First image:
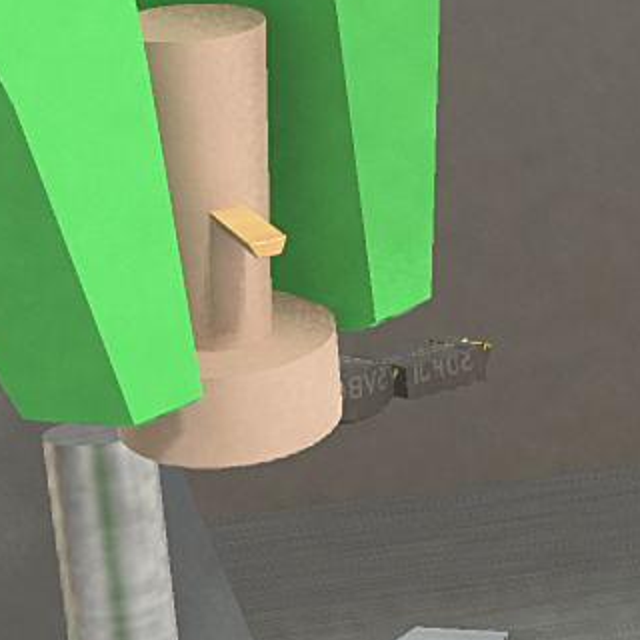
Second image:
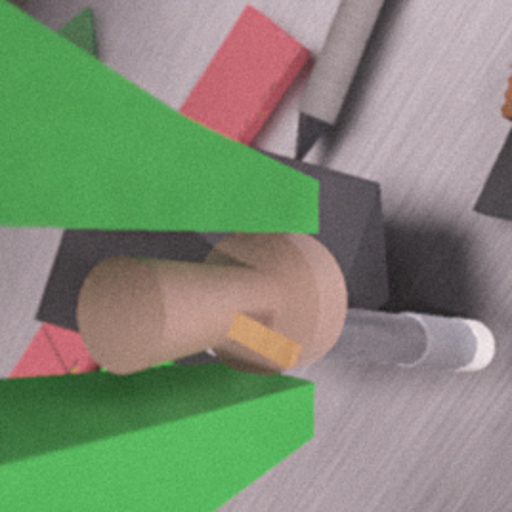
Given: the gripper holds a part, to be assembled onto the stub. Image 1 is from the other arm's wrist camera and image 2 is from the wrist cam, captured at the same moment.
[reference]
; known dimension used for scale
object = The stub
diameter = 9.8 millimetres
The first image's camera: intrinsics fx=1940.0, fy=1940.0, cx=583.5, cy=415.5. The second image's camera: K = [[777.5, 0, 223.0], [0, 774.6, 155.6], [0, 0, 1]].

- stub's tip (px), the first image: (98, 430)
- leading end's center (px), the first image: (230, 419)
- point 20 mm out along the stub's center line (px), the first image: (71, 209)
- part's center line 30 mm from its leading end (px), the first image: (194, 82)
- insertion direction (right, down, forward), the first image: [0.05, 0.96, 0.26]
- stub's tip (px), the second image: (220, 323)
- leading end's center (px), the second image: (285, 298)
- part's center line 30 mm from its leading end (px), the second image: (149, 311)
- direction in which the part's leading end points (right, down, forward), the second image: [0.56, 0.10, 0.82]
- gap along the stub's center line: 1.8 mm
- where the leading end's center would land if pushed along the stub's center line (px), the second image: (292, 299)
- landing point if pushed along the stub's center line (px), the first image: (233, 439)

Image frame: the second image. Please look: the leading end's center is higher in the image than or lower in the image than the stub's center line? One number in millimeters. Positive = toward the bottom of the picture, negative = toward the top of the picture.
-4.7

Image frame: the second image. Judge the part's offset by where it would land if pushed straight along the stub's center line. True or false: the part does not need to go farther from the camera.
False

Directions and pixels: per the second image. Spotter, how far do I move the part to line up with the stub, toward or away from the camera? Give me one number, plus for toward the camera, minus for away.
-13.4 mm

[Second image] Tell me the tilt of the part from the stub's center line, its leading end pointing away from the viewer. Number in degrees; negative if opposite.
8

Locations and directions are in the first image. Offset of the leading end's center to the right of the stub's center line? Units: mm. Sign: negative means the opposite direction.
11.5

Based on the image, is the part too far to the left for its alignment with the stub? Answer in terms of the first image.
No
